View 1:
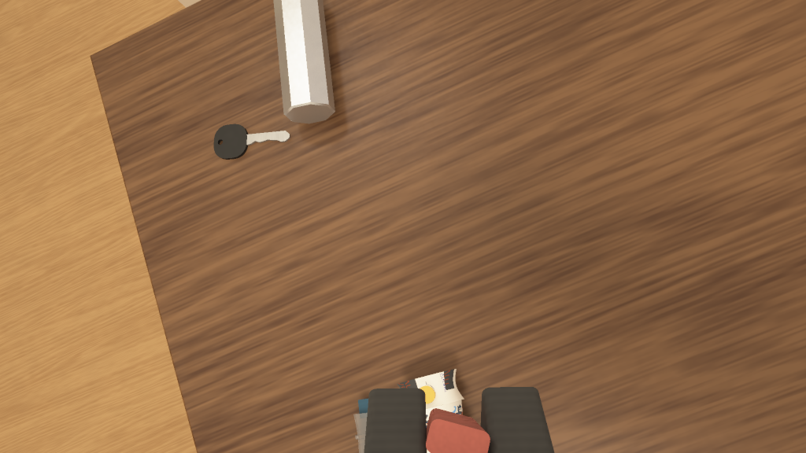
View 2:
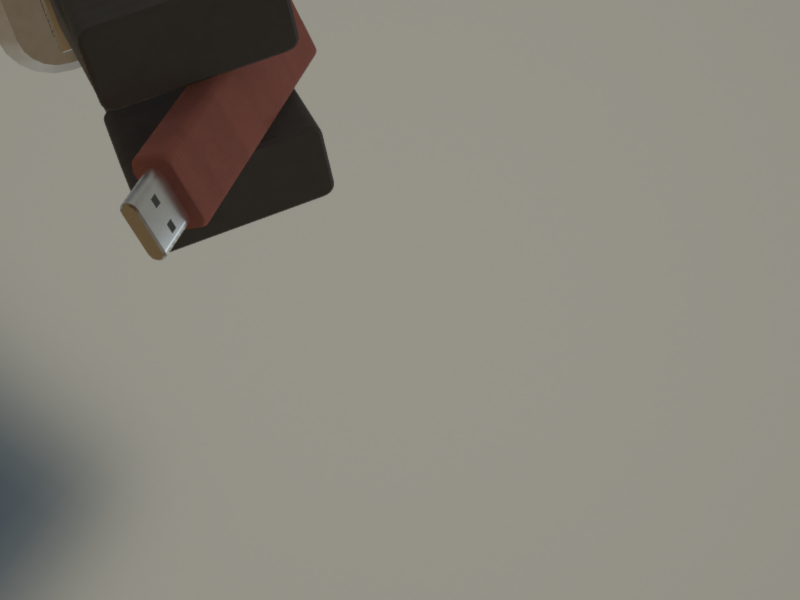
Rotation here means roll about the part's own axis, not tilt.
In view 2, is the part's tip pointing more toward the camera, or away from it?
toward
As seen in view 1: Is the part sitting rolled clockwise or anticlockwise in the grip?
clockwise
